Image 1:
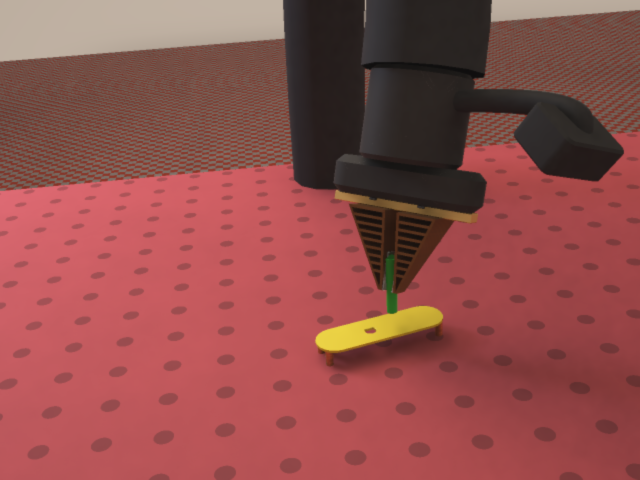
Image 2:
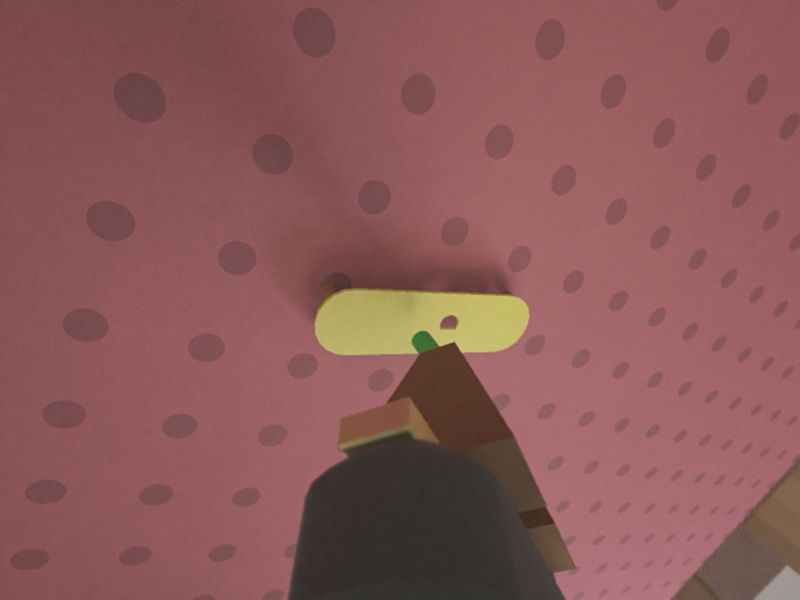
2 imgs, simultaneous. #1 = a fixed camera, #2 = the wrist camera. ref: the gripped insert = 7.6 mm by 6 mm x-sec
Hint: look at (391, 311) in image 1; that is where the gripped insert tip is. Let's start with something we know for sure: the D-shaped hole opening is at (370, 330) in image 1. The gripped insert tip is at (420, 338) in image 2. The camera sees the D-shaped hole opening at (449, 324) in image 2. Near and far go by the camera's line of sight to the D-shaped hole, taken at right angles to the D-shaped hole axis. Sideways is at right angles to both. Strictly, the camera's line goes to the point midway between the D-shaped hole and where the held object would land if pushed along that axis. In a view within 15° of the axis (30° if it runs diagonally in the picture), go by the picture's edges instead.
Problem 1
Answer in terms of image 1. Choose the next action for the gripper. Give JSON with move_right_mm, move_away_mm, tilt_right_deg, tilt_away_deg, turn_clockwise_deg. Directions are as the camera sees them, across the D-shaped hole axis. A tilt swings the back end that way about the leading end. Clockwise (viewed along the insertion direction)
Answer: {"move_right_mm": -14.7, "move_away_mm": -7.6, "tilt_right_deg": 0, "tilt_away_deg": 0, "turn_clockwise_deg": 38}
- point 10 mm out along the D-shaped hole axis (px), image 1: (370, 317)
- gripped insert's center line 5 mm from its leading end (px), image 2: (426, 346)
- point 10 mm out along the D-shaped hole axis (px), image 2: (461, 336)
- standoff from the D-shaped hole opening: 10 mm
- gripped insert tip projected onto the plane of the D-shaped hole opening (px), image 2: (411, 325)
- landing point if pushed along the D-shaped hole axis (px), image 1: (392, 323)
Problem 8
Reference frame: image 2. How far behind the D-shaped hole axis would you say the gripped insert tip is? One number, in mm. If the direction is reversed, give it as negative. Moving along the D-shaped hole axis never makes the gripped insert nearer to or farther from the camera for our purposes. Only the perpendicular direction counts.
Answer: -11
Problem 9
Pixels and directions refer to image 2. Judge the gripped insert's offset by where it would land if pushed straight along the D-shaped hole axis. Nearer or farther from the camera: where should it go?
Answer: farther
